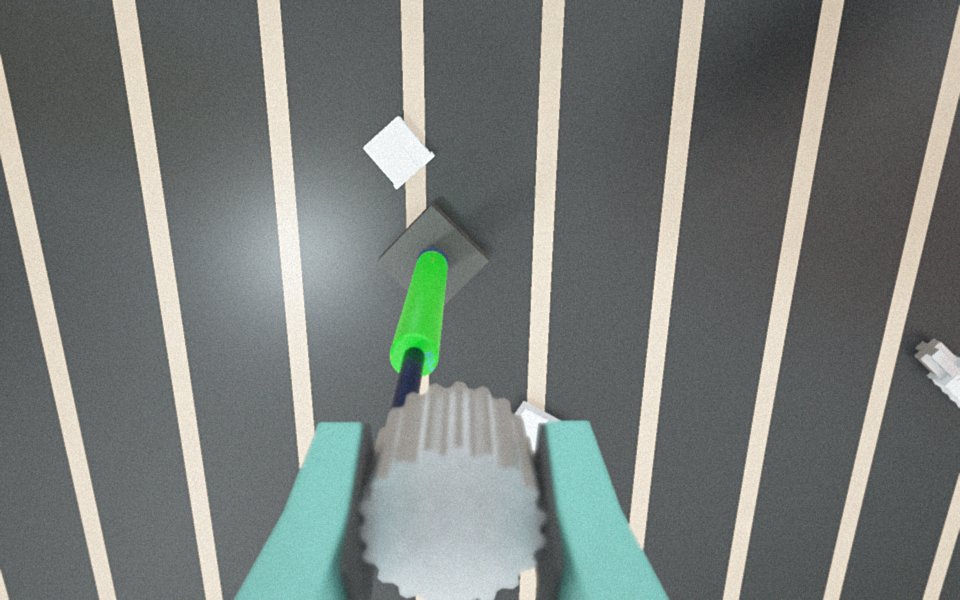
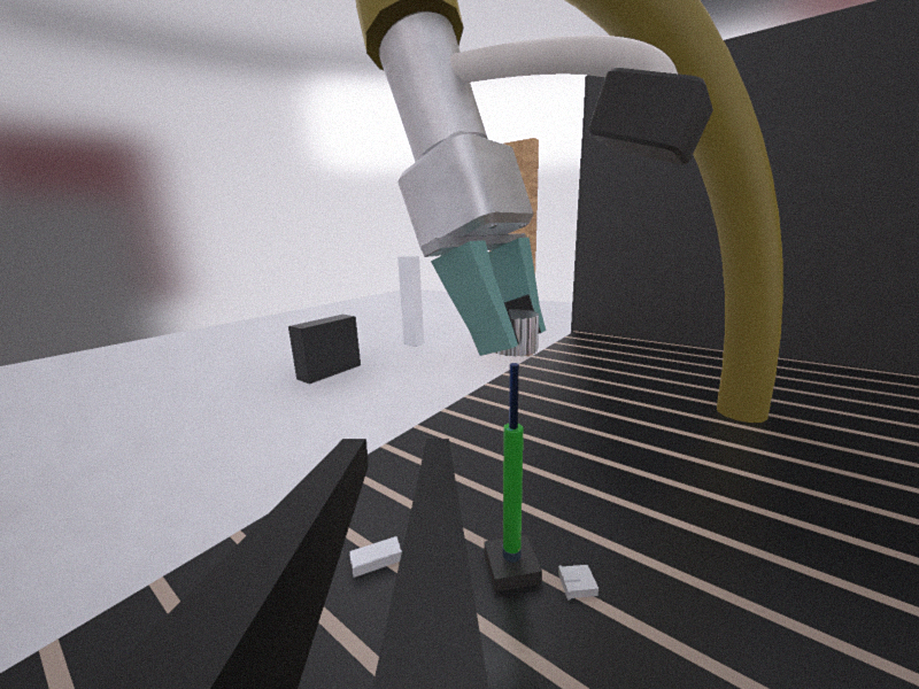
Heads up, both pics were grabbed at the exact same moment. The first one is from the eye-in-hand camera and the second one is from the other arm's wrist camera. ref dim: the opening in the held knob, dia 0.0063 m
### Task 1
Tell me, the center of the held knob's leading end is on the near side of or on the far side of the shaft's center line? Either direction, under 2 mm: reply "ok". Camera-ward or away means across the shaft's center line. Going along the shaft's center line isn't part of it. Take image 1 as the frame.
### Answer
Near side
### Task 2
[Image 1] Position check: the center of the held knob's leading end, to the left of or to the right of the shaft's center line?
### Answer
Right
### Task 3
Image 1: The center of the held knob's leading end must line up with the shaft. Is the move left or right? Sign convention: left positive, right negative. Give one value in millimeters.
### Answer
11.0
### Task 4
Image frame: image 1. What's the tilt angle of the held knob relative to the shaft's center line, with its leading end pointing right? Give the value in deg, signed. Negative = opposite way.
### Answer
0
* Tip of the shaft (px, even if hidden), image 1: x=397, y=442
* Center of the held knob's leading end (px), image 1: x=454, y=452
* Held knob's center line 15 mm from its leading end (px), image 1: x=453, y=503
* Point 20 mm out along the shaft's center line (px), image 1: x=385, y=502
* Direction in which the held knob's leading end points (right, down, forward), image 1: [-0.02, -0.31, 0.95]
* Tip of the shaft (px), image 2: x=514, y=364
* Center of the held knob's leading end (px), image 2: x=514, y=349
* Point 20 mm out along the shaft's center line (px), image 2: x=514, y=334
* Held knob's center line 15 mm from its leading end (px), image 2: x=514, y=324
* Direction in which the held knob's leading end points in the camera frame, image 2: [0.03, 0.96, 0.29]
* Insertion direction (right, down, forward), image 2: [0.03, 0.96, 0.29]
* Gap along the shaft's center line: 14.2 mm
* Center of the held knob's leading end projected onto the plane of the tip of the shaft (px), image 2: x=514, y=371
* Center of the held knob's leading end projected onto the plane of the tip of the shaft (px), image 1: x=455, y=414
